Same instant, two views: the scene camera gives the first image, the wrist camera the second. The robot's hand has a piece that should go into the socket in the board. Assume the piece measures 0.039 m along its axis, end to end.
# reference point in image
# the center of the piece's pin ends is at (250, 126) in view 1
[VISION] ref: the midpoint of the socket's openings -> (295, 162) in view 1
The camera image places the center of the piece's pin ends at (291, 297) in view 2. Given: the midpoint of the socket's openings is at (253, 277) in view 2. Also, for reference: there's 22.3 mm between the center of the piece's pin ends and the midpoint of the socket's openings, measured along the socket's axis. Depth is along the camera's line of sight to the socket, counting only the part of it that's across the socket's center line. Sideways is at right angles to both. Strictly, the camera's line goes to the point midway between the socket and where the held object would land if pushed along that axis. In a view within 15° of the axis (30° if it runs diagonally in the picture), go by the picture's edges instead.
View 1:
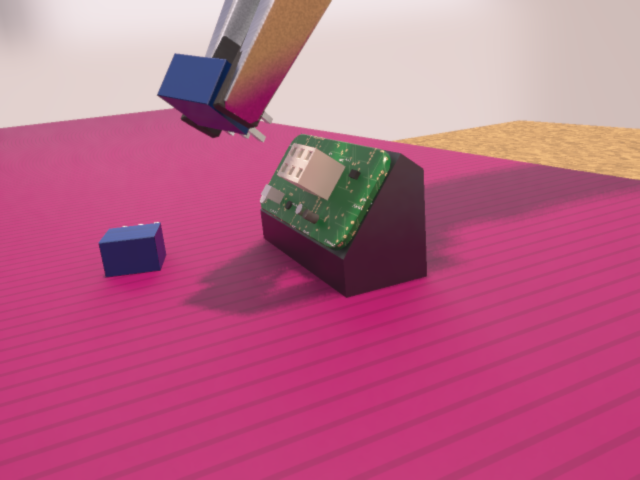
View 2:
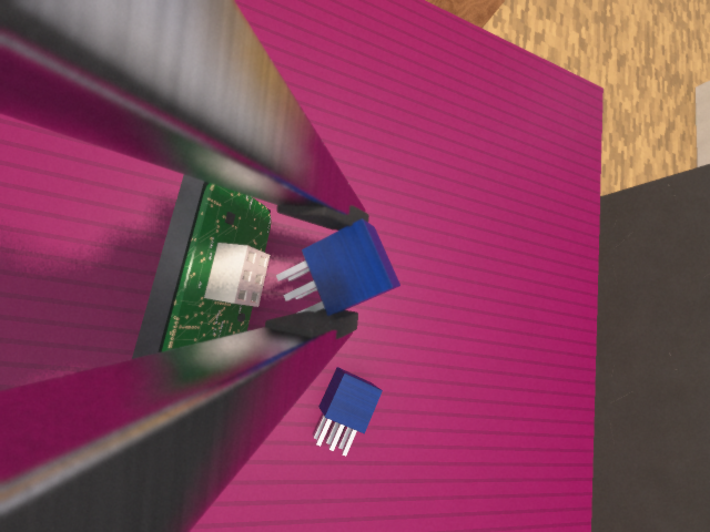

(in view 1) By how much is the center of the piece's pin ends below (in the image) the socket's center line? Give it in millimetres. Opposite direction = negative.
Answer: -2.8
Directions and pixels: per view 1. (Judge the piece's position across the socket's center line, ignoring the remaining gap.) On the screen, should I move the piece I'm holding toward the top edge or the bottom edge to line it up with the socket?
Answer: bottom
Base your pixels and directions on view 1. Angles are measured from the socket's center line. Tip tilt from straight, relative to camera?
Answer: 30° away from the camera.
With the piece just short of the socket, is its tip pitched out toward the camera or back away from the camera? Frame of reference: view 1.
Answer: Back away from the camera
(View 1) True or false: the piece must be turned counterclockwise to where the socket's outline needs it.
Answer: False
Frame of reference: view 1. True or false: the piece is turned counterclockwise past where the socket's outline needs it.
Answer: True
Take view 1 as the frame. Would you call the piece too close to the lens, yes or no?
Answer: No
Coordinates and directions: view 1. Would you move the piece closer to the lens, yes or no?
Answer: Yes
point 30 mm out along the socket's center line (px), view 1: (234, 125)
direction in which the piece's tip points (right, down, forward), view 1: [0.44, 0.27, 0.86]
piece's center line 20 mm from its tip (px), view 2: (336, 276)
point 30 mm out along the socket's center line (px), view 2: (316, 286)
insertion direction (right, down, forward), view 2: [-0.93, -0.11, 0.35]
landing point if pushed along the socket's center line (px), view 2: (245, 289)
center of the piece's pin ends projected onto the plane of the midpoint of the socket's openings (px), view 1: (294, 153)
